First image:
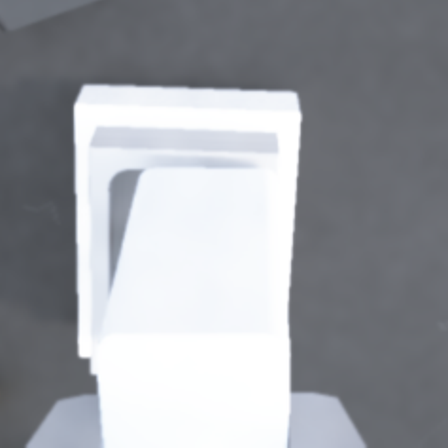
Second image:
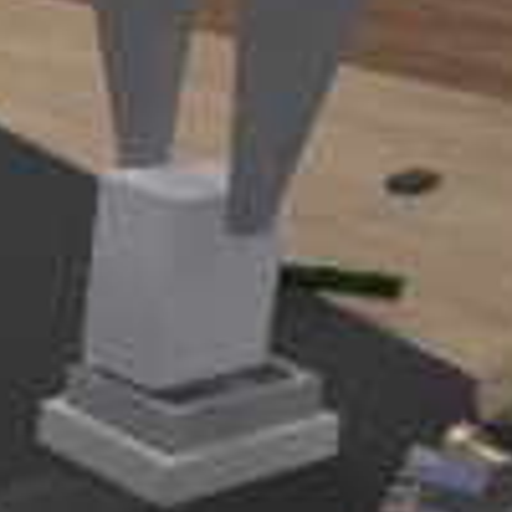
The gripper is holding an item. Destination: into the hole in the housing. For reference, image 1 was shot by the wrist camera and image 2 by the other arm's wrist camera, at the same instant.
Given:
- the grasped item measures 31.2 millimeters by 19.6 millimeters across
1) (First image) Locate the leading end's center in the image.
(209, 263)
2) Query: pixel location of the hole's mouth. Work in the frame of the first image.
(181, 270)
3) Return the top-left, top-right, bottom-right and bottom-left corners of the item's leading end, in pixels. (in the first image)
(138, 167), (277, 167), (275, 352), (146, 351)
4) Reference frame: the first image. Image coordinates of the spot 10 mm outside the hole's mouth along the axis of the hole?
(177, 315)
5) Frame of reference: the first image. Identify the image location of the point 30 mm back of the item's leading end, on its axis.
(197, 426)
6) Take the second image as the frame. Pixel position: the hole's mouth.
(198, 371)
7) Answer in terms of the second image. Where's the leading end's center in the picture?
(174, 359)
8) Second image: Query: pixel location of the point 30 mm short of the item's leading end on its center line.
(194, 202)
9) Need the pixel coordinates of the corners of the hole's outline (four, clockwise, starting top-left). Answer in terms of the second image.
(91, 367), (220, 340), (301, 375), (173, 406)
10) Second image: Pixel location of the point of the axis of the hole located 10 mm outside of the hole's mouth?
(204, 319)
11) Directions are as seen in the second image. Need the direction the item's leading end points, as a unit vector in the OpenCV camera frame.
[-0.14, 0.96, 0.26]
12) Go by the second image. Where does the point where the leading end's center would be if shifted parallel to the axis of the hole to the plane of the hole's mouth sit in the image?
(173, 366)
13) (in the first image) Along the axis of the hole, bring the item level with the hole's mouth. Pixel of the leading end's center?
(209, 257)
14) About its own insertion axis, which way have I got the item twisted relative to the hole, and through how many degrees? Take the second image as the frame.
Counterclockwise, through 3 degrees.
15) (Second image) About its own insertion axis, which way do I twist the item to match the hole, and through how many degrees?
Clockwise, through 3 degrees.
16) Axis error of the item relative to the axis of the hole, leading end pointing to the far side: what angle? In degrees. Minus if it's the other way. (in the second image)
1
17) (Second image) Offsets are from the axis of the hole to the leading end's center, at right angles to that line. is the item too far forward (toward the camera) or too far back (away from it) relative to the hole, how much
too far back, 1.2 mm
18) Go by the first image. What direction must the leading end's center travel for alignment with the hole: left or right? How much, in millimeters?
left, 4.1 mm
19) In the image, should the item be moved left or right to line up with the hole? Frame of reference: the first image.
Left
